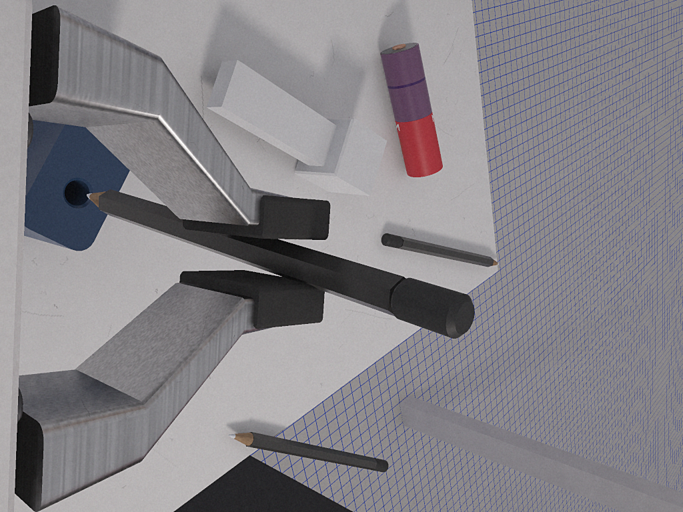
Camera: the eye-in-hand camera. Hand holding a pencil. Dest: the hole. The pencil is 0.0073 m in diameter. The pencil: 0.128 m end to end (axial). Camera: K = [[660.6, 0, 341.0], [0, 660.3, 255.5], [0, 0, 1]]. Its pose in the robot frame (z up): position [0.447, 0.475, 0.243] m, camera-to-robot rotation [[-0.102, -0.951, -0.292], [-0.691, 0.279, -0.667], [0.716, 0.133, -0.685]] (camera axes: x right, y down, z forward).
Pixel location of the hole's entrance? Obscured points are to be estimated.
[78, 193]
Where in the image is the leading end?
[87, 195]
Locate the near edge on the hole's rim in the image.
[65, 191]
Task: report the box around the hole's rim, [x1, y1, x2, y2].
[65, 180, 90, 205]
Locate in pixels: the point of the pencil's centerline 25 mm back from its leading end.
[131, 209]
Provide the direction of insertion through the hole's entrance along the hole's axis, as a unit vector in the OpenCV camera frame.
[-0.72, -0.13, 0.69]
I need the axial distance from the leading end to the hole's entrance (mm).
19.7
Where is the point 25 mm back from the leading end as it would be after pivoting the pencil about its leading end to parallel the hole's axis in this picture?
[131, 202]
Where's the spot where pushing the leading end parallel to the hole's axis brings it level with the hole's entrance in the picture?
[58, 190]
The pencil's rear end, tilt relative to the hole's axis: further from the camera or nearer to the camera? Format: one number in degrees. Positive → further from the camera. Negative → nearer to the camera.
1
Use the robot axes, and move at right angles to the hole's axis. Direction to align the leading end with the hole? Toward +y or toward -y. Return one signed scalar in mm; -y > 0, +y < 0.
5.8
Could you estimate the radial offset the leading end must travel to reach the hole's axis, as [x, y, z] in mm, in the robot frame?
[-2.0, -5.8, 0.0]
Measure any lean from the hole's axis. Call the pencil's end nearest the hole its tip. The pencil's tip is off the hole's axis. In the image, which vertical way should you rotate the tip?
Down
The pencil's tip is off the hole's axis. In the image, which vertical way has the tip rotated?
Up
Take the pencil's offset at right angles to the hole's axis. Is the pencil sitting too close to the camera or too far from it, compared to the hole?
Too close
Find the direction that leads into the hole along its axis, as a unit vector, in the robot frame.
[0.00, 0.00, -1.00]
